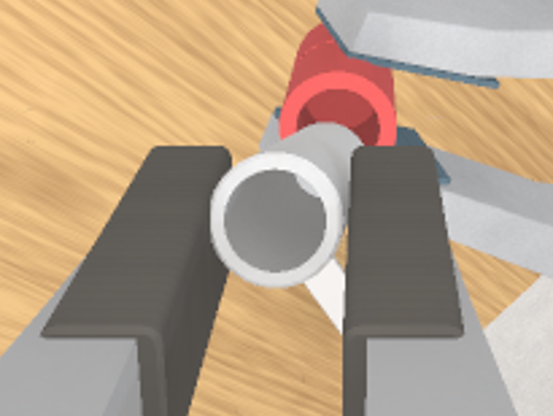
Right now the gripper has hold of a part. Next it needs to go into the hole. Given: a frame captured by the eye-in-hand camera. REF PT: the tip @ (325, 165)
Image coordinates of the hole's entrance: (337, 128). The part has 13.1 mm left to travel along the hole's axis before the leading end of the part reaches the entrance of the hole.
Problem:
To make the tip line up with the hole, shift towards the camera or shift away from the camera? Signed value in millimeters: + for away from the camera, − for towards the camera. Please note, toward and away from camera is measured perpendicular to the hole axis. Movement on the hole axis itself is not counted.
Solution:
-2.1
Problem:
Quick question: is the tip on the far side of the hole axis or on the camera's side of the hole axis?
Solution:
Far side
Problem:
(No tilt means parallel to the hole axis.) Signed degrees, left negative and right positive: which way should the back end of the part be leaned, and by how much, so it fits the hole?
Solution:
+4°
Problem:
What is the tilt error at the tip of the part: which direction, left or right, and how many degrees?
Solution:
Right, 4°
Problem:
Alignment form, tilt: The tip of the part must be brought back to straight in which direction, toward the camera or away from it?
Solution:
The tip must be brought back 16° toward the camera.
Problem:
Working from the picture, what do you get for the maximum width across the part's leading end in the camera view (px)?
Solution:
86 px
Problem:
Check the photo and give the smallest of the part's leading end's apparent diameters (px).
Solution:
85 px
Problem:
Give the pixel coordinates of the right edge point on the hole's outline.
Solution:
(379, 133)
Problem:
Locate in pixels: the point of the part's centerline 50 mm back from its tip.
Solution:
(288, 205)
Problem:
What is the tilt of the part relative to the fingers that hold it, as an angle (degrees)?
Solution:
16°
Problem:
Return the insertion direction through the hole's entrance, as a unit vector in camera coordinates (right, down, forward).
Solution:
[0.00, -0.29, 0.96]
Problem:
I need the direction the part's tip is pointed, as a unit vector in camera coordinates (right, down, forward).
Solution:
[0.04, -0.02, 1.00]
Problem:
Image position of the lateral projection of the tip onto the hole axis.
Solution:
(335, 154)
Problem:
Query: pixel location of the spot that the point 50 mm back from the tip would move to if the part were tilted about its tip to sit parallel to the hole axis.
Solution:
(308, 318)
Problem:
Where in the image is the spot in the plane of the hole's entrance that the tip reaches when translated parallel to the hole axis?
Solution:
(328, 138)
